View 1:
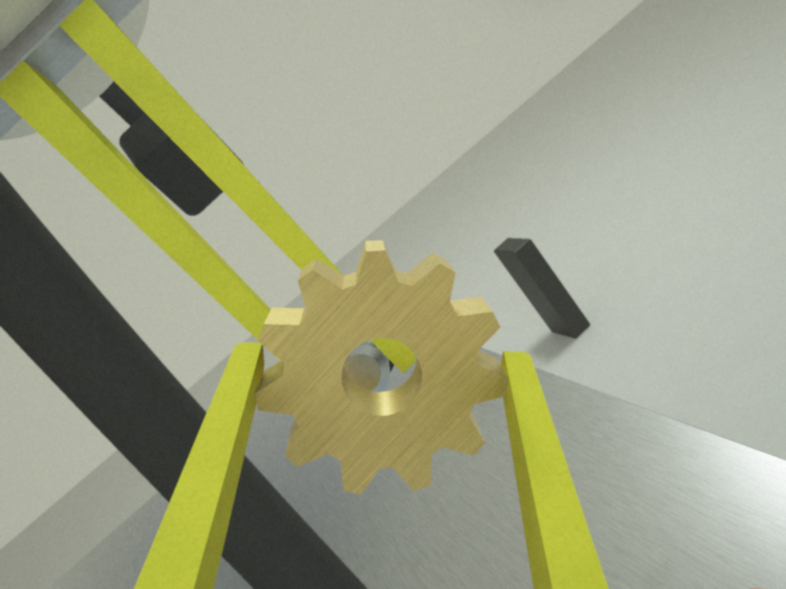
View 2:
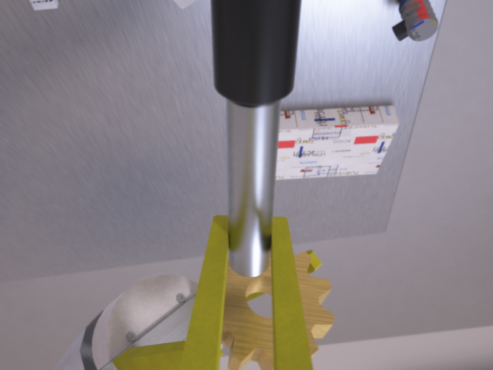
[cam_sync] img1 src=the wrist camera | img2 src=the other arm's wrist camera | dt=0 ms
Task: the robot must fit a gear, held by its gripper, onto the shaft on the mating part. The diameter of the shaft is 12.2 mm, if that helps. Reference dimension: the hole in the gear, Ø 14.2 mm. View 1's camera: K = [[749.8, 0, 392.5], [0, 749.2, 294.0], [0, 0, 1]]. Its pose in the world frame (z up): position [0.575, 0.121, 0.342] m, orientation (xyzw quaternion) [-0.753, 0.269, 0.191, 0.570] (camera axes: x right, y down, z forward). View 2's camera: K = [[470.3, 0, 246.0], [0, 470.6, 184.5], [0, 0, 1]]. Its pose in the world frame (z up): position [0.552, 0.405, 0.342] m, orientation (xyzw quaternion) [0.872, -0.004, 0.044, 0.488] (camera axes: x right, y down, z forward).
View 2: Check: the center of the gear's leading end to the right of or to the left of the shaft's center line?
Right

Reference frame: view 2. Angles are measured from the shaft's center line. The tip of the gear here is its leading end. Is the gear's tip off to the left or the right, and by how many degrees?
The right, 8°

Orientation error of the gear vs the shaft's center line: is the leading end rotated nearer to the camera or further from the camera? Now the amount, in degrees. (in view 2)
10° nearer

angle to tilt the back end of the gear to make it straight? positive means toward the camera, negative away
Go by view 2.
+10°

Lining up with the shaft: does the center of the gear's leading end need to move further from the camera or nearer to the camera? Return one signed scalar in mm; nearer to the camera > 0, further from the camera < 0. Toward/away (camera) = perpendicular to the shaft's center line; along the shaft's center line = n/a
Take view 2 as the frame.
-0.2

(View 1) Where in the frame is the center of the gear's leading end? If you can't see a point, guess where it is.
(379, 357)

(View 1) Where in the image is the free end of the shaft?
(361, 373)

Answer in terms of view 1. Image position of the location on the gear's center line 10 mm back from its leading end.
(381, 373)

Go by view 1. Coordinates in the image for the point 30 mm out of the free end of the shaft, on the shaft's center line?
(356, 389)

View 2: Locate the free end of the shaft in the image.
(249, 264)

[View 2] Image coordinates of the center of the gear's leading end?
(267, 296)

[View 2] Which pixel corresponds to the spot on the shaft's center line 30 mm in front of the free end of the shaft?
(247, 318)

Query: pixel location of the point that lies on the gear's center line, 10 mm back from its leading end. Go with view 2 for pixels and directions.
(262, 308)

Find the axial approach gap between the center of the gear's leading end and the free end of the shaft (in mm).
15.7

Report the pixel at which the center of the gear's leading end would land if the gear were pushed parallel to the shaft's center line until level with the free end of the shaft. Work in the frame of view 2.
(269, 266)

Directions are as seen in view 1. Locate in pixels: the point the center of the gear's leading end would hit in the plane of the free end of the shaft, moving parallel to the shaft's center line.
(380, 351)

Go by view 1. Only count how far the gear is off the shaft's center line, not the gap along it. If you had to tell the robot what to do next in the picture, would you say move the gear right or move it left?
I'd say move it left.

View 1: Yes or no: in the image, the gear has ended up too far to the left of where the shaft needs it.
No
